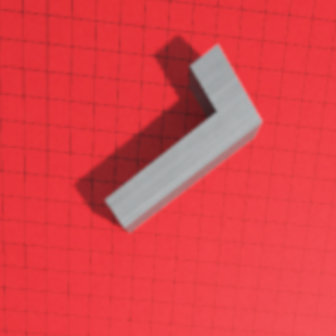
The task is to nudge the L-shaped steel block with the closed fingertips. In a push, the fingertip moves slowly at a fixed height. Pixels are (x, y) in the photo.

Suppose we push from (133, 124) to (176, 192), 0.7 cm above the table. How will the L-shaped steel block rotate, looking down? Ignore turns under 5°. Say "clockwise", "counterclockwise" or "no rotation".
counterclockwise
